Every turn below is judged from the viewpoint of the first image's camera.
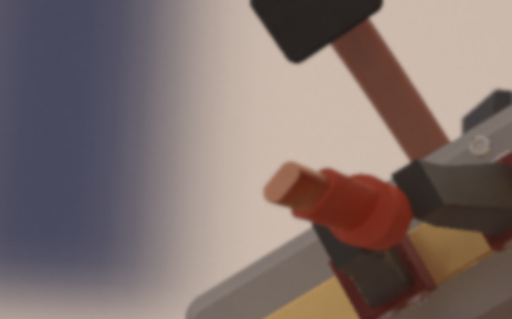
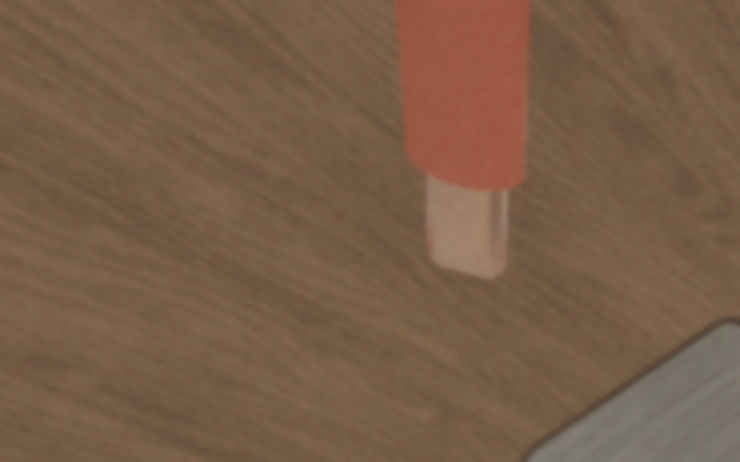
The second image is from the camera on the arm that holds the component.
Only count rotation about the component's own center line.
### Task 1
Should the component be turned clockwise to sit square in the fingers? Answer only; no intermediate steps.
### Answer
Yes
